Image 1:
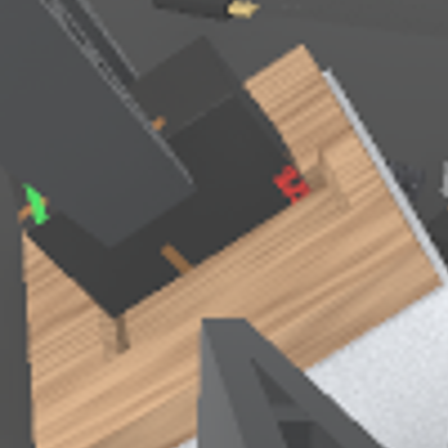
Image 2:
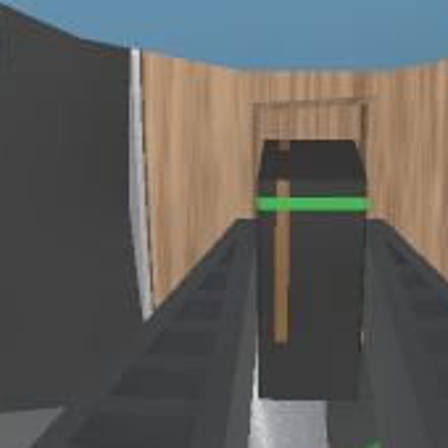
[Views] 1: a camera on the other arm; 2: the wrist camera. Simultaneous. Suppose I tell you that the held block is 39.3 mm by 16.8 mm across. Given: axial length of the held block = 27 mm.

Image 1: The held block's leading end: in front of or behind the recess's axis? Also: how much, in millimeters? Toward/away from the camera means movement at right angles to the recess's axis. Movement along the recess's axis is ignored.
In front, 5 mm
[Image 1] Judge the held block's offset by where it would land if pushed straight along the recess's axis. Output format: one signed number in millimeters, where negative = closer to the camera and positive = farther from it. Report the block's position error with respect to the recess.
-5
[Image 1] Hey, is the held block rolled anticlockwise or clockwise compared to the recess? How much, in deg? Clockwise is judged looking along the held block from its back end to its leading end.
Clockwise, 1°
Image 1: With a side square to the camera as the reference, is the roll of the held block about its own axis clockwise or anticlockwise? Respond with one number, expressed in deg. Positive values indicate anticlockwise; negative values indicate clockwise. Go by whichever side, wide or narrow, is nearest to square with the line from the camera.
-13
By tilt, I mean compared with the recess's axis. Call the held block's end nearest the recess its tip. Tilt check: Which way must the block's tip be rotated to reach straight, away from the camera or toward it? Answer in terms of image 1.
The tip must be rotated 16° toward the camera.
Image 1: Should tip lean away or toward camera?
toward
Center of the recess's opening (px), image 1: [215, 251]
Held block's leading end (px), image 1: [198, 226]
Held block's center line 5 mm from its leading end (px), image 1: [183, 209]
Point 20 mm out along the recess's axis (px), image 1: [152, 166]
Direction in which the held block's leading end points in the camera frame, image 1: [0.56, 0.63, 0.54]
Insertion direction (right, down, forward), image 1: [0.57, 0.76, 0.30]
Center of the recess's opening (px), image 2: [316, 217]
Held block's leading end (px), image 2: [307, 238]
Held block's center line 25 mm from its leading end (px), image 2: [310, 294]
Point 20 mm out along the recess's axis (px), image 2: [350, 254]
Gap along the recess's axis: 8 mm
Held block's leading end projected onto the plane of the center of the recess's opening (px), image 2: [295, 223]
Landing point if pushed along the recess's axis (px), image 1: [224, 260]
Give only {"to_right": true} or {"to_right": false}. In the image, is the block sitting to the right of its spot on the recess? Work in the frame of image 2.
{"to_right": false}
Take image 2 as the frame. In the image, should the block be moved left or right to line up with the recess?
Right
